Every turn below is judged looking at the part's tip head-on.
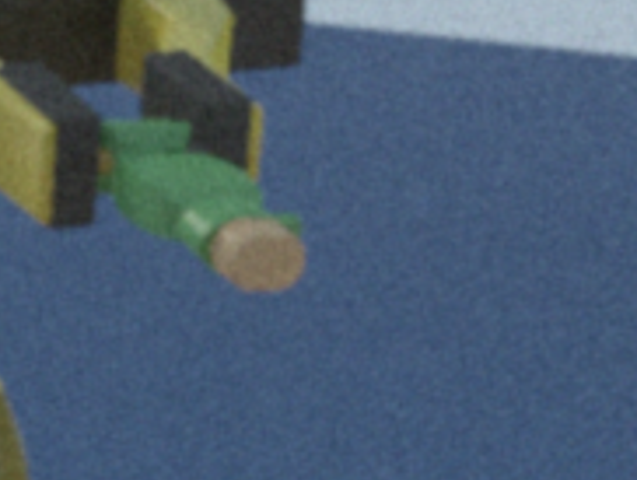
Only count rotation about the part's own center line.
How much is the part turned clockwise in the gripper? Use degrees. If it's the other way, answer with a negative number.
6
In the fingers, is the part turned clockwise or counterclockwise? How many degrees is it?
6° clockwise
